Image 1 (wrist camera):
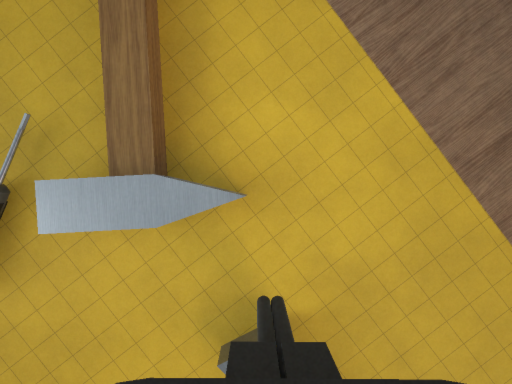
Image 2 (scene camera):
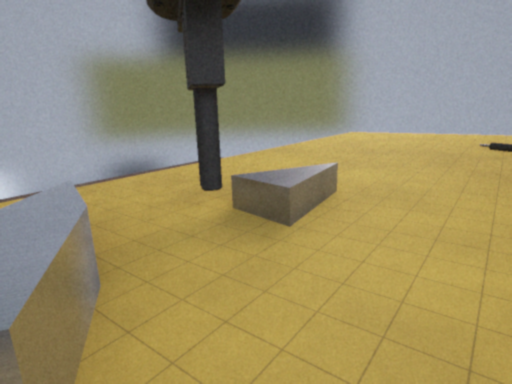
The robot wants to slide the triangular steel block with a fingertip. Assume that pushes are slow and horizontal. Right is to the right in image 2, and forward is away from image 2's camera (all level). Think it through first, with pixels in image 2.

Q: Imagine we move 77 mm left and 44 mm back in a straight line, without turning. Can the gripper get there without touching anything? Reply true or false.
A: Path of the gripper's tip: (211, 187) to (18, 217)
Height above the table: 16 mm to 16 mm
After 60 mm, a finger hits the hammer at (71, 182).
Answer: false
